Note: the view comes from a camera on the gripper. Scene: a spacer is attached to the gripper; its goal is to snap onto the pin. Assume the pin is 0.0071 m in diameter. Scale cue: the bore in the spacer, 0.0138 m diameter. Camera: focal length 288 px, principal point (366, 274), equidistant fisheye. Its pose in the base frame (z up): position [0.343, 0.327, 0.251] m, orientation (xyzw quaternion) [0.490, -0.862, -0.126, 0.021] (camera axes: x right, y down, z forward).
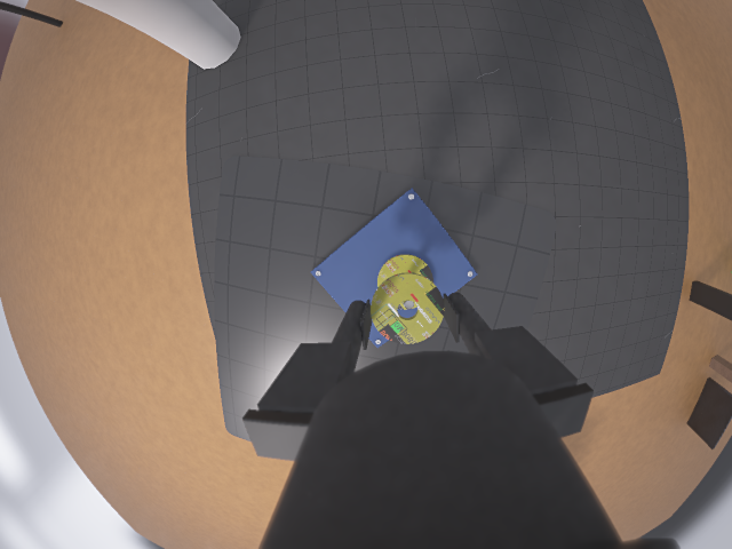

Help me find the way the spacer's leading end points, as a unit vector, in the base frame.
[-0.04, 0.02, -1.00]
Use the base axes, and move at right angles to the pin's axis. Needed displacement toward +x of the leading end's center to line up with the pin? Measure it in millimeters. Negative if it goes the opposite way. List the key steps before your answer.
Move to the right ≈ 1.6 mm, along [-0.35, -0.94, 0.00]
Move further from the camera ≈ -1.3 mm, along [-0.94, 0.35, 0.00]
x: 1.6 × -0.35 + -1.3 × -0.94 = 0.7 mm
Answer: 0.7
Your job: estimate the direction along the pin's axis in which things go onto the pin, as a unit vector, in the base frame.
[0.00, 0.00, -1.00]
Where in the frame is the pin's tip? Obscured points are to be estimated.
(409, 304)
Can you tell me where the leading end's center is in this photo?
(407, 308)
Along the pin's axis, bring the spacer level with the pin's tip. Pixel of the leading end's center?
(407, 306)
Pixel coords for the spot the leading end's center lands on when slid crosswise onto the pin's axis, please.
(409, 305)
